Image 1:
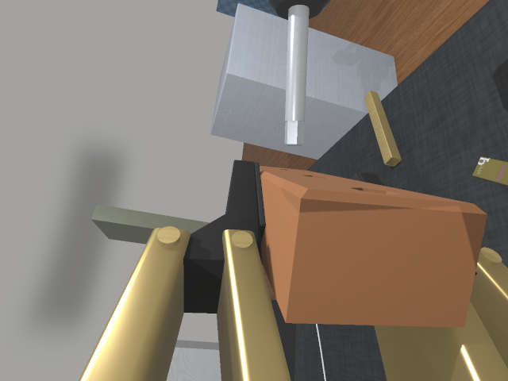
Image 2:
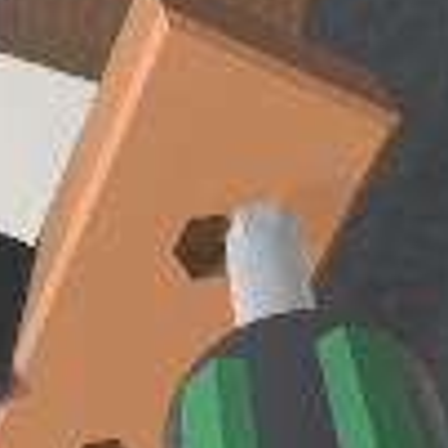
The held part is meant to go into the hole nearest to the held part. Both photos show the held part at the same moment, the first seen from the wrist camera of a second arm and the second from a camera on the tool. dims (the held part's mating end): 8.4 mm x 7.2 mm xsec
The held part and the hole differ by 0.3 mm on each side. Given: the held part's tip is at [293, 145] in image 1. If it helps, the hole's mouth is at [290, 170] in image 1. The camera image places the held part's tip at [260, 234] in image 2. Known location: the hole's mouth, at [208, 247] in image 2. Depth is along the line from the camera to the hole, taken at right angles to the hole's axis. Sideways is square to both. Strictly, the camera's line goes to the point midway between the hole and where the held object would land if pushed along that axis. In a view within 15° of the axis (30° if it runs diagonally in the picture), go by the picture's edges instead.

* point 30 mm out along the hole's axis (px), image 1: [299, 95]
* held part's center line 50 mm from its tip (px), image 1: [298, 21]
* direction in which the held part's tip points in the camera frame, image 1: [-0.02, 0.99, 0.12]
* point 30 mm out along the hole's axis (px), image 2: [239, 349]
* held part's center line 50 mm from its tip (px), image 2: [294, 412]
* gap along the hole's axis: 10.6 mm
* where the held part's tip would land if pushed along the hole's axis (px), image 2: [248, 202]
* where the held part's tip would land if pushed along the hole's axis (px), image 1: [291, 169]
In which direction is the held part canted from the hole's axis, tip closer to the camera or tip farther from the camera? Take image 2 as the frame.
farther
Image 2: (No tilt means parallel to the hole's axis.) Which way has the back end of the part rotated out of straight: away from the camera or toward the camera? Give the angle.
Toward the camera, 4°
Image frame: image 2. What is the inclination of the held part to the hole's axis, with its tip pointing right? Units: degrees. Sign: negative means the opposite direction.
3
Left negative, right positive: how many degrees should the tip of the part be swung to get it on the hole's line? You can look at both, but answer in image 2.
-3°
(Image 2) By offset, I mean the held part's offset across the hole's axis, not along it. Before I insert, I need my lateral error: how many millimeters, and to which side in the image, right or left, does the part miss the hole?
6.3 mm, right
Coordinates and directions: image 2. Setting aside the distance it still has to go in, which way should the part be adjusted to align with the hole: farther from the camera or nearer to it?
Farther
